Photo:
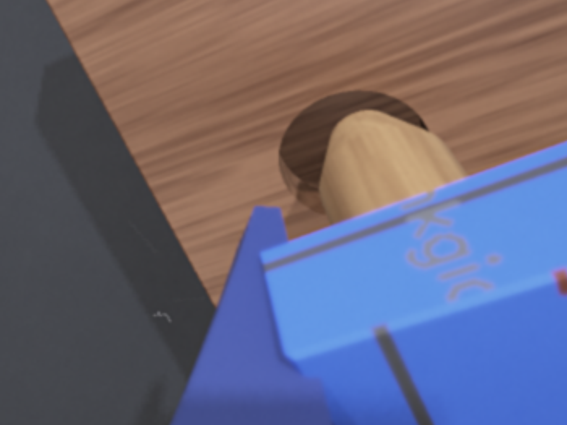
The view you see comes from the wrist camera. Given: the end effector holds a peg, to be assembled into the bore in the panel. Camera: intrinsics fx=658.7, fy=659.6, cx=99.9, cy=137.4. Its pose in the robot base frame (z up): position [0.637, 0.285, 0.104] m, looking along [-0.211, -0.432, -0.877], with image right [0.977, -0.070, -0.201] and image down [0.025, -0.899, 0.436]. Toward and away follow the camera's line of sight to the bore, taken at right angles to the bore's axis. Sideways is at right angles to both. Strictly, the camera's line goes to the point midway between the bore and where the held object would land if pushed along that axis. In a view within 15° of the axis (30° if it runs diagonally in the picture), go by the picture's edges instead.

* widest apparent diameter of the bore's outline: 155 px
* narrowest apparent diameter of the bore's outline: 128 px
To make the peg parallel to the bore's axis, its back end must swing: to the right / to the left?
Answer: left
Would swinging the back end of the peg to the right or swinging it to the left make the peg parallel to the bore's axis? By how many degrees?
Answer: left, 6 degrees
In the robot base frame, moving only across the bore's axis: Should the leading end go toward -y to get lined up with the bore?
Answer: yes
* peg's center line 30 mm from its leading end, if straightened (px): (411, 282)
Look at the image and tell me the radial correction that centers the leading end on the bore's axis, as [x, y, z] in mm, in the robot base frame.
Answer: [-0.6, -3.6, 0.0]
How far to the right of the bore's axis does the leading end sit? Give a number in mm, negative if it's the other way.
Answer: +1.8
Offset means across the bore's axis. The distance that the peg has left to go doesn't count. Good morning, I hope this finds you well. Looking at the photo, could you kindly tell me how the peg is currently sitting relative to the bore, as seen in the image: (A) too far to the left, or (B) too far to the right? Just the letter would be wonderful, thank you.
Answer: B
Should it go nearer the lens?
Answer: No
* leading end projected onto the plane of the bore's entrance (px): (361, 133)
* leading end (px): (362, 137)
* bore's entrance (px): (353, 157)
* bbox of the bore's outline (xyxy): [278, 90, 432, 219]
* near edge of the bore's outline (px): (333, 94)
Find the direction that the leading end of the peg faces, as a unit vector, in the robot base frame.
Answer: [-0.16, 0.15, -0.98]
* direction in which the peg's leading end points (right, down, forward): [0.03, -0.56, 0.83]
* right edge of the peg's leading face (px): (394, 126)
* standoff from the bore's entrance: 1.0 mm
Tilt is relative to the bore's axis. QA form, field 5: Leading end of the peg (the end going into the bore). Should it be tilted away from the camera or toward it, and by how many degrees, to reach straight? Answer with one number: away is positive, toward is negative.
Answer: 11°
